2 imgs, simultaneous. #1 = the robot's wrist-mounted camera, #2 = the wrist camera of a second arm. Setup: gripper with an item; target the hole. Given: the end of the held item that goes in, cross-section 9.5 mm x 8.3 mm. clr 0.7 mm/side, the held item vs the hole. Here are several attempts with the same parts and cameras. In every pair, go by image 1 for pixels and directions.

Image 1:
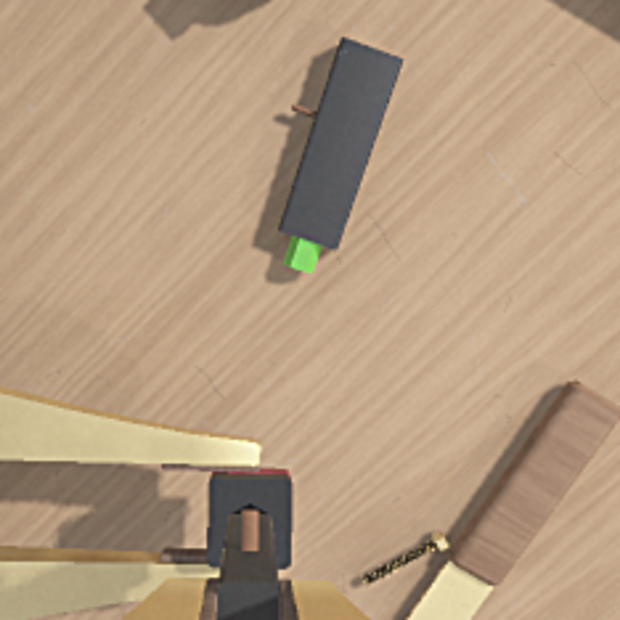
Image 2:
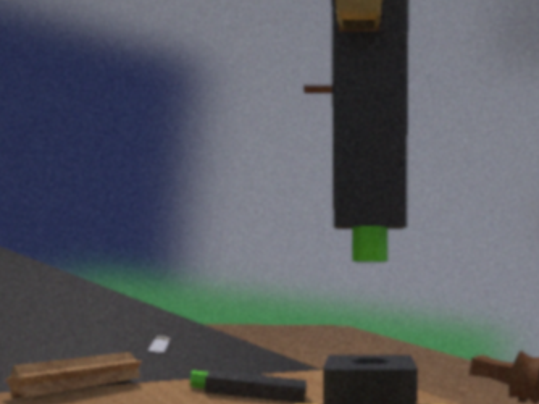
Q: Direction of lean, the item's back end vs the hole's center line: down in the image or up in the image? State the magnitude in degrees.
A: 0°

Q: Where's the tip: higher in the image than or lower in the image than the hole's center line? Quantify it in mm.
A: 0.0 mm
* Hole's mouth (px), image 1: (249, 524)
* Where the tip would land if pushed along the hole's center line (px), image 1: (249, 524)

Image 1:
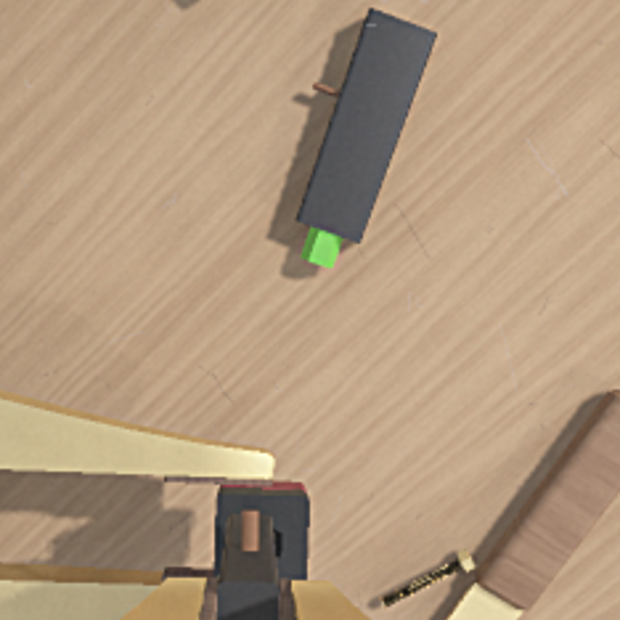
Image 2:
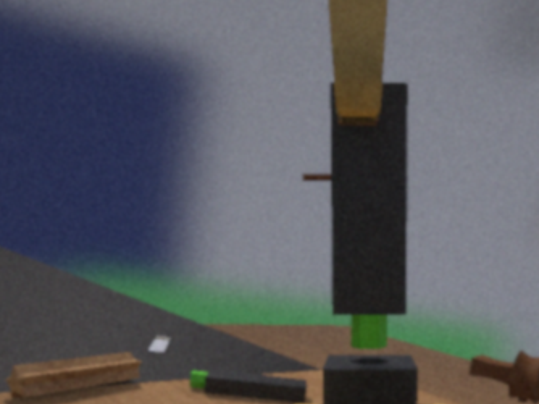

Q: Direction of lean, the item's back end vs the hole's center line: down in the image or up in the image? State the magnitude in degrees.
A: 0°

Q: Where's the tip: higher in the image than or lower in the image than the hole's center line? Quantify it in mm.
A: Higher, 0.4 mm
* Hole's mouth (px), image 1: (261, 544)
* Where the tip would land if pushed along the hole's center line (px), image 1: (249, 542)

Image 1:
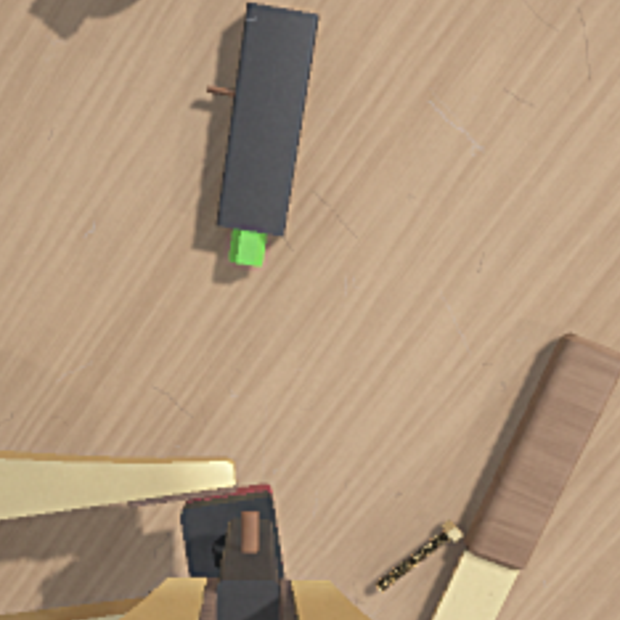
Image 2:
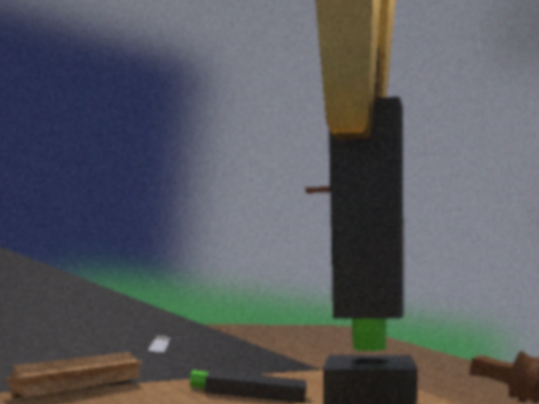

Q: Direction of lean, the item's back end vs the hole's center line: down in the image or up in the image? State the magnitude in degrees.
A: Up, 1°

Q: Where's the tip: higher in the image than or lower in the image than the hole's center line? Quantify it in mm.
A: Higher, 0.7 mm
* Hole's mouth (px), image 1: (233, 552)
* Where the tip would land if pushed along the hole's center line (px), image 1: (250, 549)

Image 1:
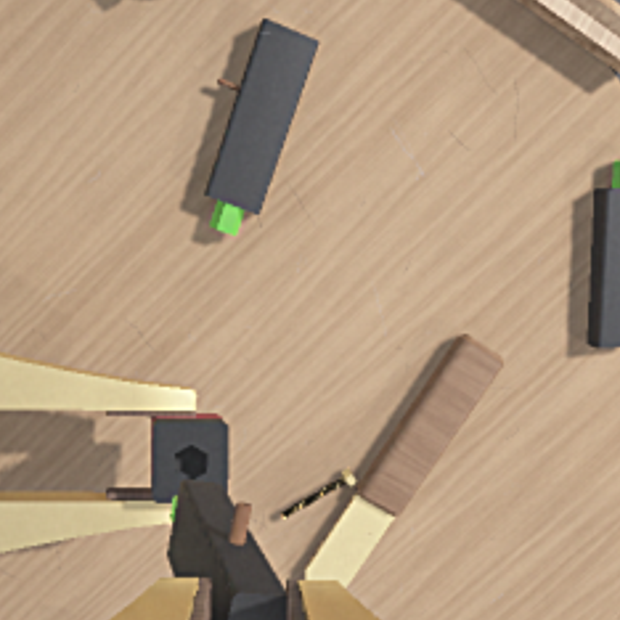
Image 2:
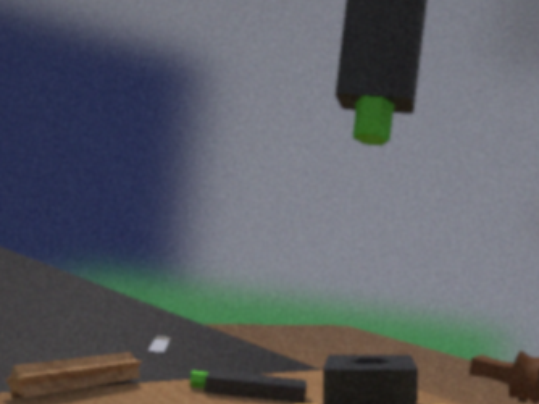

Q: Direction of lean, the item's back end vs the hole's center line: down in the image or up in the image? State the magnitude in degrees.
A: Down, 7°

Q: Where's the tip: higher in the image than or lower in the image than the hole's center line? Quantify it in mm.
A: Lower, 0.1 mm
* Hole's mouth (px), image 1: (191, 463)
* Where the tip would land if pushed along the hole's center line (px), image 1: (175, 463)

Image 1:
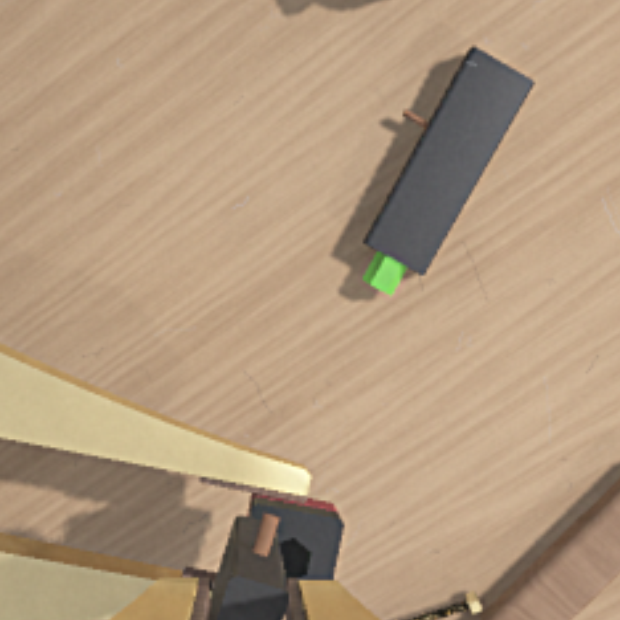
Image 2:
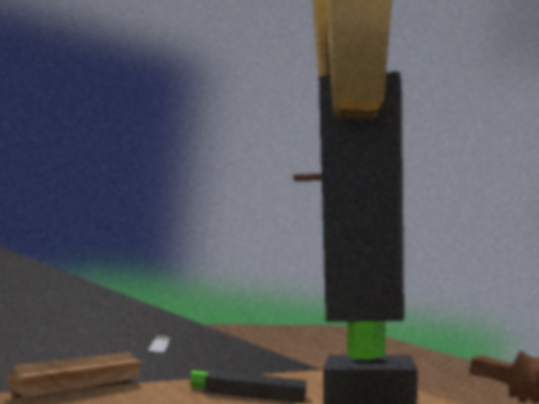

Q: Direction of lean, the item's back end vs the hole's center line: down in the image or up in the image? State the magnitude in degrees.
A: Up, 1°

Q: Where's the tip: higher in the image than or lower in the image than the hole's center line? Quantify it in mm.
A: Higher, 3.0 mm
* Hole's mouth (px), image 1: (289, 560)
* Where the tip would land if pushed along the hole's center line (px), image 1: (245, 547)

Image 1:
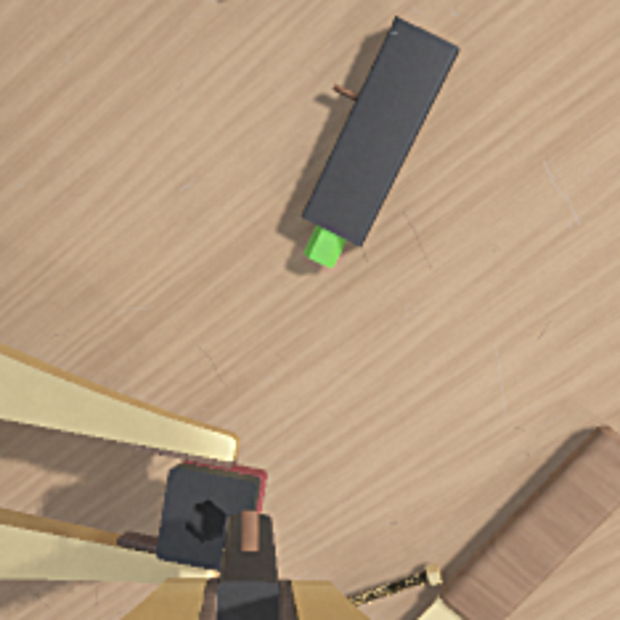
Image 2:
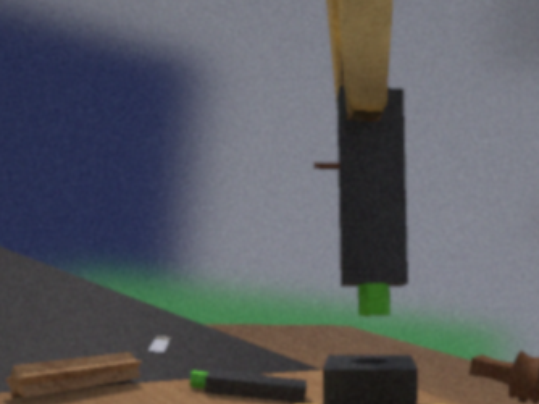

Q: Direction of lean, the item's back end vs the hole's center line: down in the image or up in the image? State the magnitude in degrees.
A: 0°

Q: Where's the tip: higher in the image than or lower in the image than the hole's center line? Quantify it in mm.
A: Lower, 3.6 mm
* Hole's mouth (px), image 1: (205, 521)
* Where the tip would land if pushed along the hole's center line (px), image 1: (255, 536)
